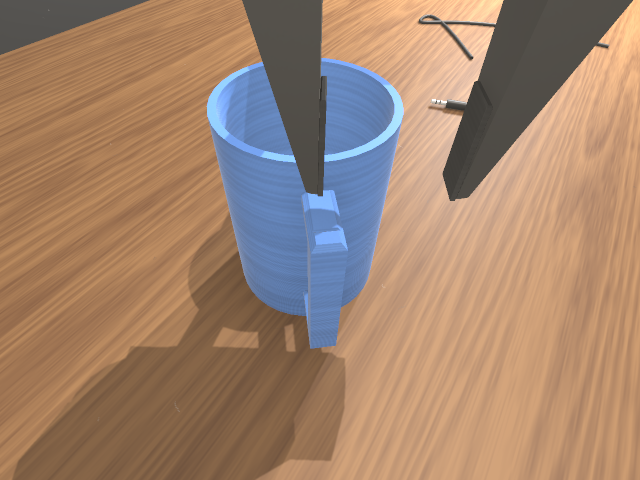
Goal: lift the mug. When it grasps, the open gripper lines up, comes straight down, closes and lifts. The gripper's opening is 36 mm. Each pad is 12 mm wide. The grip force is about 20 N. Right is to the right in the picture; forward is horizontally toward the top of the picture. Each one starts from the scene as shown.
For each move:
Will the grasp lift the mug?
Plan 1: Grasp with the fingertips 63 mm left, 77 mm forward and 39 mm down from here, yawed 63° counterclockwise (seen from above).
No
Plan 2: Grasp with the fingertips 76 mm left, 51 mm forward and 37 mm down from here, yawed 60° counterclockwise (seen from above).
No
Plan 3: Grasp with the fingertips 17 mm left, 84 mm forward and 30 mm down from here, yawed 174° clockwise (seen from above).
No
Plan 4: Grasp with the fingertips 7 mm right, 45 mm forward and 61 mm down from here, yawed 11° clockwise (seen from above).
Yes
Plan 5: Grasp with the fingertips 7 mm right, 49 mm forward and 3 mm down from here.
No
